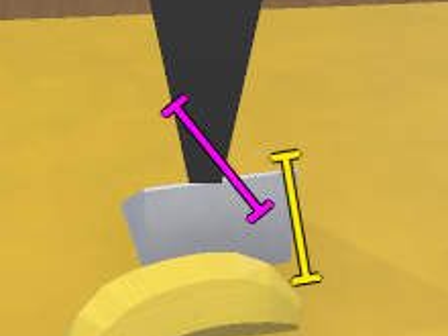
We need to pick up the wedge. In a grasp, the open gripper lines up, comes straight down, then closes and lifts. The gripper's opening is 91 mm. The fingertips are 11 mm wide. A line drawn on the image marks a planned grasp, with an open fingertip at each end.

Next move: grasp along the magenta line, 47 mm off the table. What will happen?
The fingers miss it, and close on air.
